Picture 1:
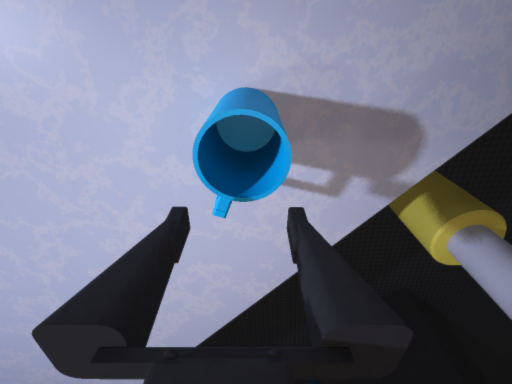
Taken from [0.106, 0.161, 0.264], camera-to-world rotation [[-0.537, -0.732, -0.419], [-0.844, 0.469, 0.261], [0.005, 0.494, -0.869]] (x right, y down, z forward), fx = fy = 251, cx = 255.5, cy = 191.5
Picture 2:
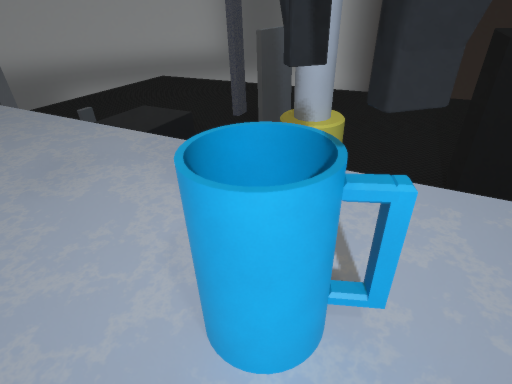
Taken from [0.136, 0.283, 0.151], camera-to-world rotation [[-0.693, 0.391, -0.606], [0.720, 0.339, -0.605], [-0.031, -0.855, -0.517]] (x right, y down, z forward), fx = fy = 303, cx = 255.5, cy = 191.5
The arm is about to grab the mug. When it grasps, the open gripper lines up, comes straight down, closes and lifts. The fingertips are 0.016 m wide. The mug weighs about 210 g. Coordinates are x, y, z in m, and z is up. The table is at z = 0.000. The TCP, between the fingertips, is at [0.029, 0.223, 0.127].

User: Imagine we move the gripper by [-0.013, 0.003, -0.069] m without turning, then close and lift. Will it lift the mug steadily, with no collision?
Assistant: Yes.

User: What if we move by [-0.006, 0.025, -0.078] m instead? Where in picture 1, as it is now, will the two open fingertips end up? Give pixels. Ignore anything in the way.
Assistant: [191, 186] and [258, 186]

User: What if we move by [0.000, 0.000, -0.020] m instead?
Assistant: [195, 202] and [284, 202]
